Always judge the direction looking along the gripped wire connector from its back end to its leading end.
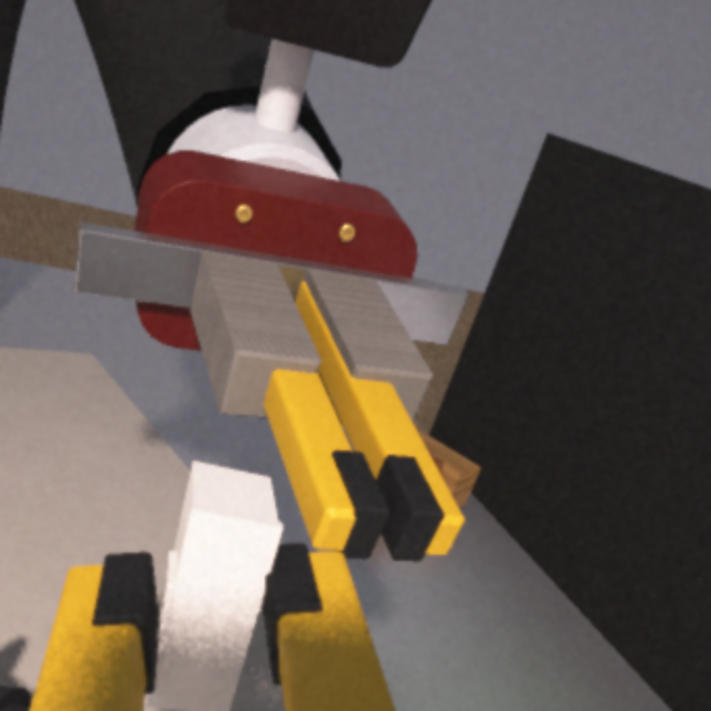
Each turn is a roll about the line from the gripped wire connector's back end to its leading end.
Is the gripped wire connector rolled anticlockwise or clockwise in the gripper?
clockwise

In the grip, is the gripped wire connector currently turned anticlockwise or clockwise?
clockwise
